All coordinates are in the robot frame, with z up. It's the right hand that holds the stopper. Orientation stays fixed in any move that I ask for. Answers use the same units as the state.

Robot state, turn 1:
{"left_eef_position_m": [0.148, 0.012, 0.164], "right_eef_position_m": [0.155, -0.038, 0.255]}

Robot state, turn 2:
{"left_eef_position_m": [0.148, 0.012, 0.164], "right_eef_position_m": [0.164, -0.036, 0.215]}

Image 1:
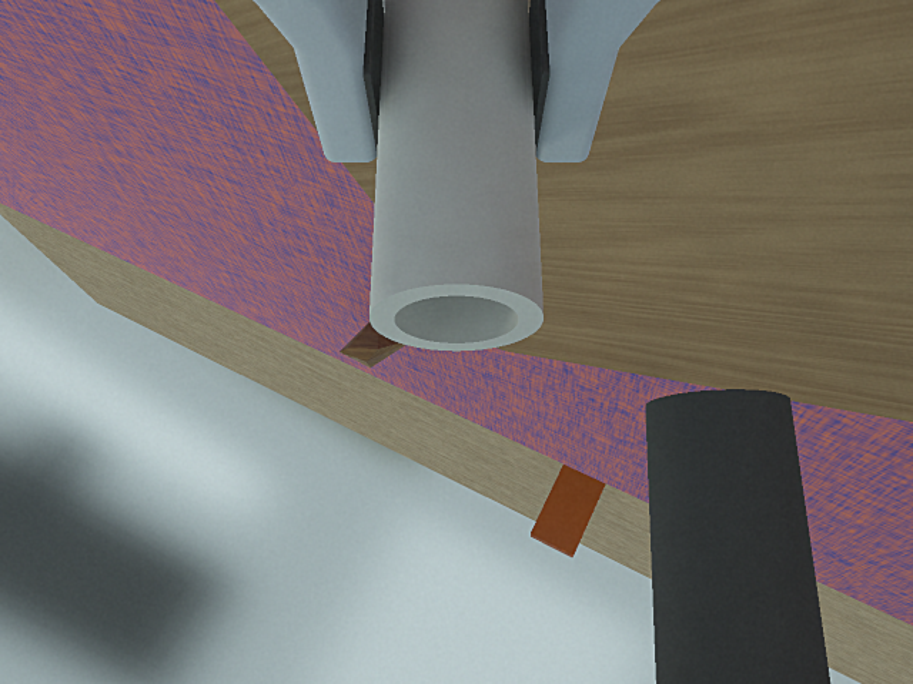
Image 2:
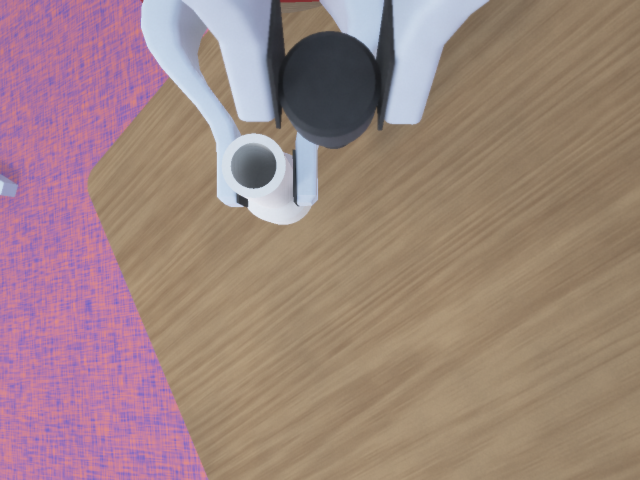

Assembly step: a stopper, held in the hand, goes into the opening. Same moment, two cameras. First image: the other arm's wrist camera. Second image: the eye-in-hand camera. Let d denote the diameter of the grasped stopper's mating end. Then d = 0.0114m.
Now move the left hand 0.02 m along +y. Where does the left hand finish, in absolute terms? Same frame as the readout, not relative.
[0.148, 0.032, 0.164]
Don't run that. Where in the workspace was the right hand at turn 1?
[0.155, -0.038, 0.255]
